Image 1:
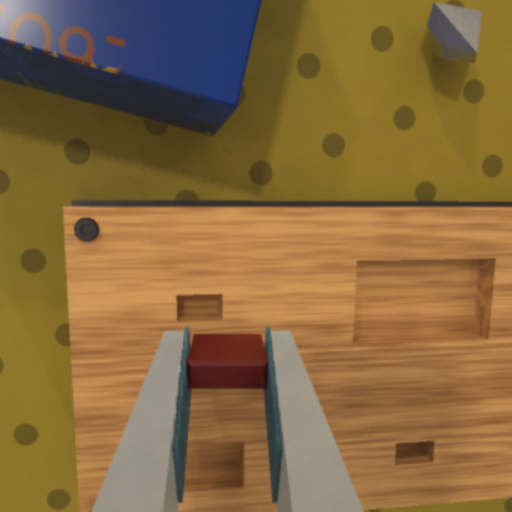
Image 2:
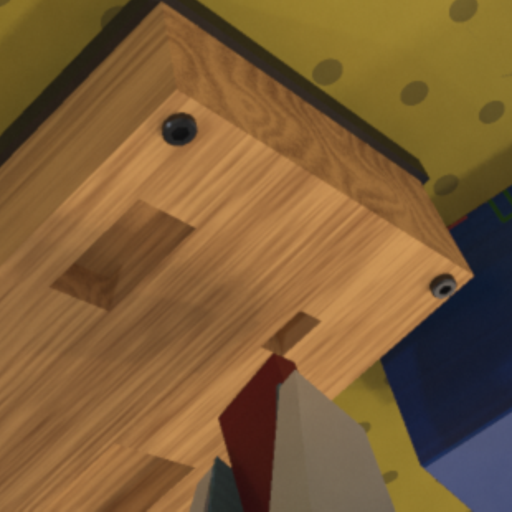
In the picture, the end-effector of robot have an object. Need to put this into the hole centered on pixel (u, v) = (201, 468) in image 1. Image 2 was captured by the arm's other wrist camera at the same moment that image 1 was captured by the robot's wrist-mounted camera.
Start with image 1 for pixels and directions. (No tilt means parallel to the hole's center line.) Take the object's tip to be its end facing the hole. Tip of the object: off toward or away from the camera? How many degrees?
Away, 2.5°
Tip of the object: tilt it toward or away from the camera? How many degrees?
Toward, 2.5°
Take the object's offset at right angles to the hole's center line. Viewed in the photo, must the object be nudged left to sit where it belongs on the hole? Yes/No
Yes
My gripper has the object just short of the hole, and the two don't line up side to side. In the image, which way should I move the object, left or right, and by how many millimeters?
Left, 16.1 mm
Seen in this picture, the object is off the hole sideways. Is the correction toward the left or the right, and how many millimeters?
Toward the left, 16.1 mm
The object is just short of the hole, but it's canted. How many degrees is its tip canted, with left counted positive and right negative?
-8.0°
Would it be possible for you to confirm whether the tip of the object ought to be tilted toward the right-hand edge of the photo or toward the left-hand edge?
It ought to be tilted toward the left-hand edge.
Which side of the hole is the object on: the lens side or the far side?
the lens side
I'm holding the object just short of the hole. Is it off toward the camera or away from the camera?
It's off toward the camera.
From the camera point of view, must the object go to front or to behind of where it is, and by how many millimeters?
To behind, 34.3 mm
